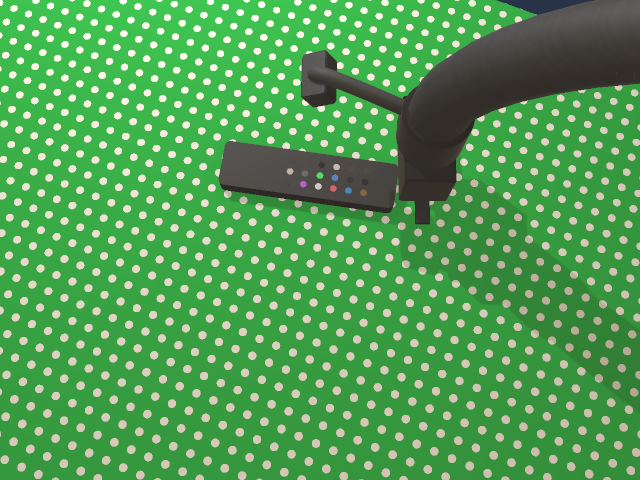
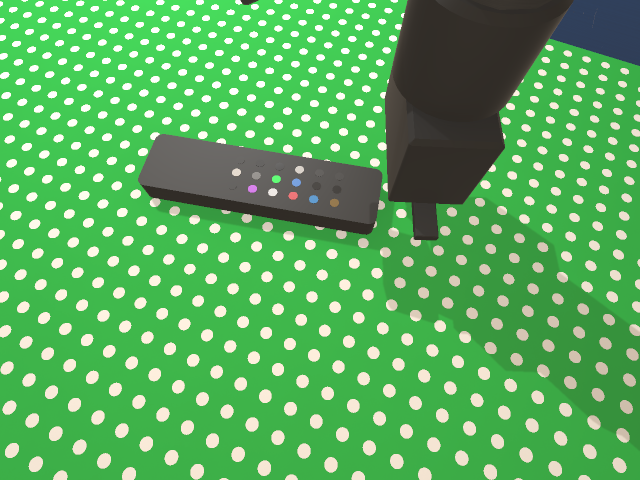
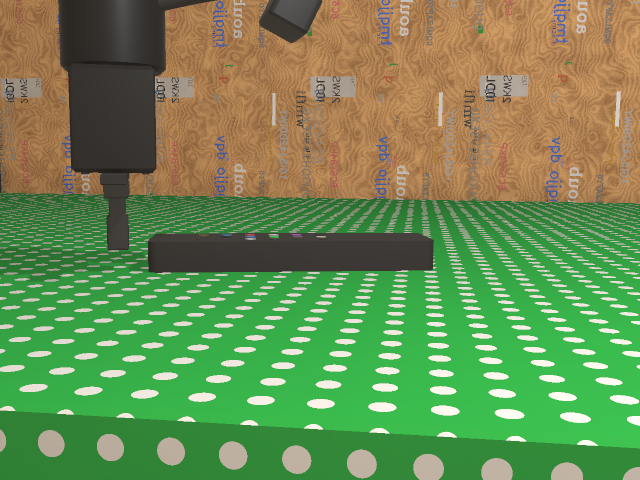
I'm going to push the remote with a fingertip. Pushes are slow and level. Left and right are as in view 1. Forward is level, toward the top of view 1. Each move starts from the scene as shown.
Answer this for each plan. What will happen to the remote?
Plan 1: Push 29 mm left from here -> It slides along with almost no turn.
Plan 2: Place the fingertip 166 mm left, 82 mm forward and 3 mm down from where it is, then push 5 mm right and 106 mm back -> It slides, and turns counterclockwise by about 35° (seen from above).
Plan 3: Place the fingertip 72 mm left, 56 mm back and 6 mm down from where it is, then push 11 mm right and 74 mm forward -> It slides, and turns counterclockwise by about 30° (seen from above).
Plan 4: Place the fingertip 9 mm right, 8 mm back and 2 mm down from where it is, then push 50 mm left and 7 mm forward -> It slides along with almost no turn.
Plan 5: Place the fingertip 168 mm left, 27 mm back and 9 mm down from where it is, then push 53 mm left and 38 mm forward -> It slides, and turns clockwise by about 10° (seen from above).
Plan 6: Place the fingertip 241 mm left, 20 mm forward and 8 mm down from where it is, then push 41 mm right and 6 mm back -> It slides along with almost no turn.
